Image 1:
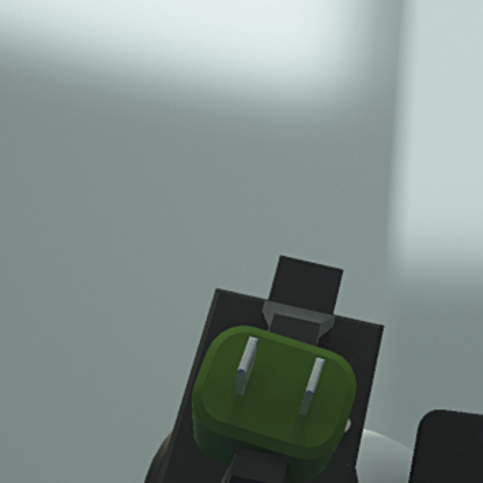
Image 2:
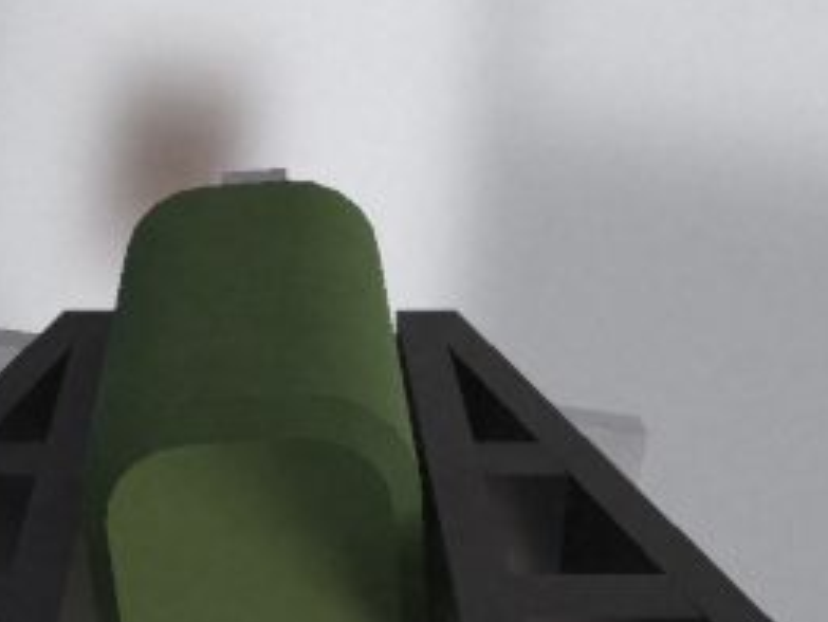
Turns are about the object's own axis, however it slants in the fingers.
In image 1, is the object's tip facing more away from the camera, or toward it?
Toward

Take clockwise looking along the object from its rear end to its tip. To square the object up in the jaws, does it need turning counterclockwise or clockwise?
Clockwise
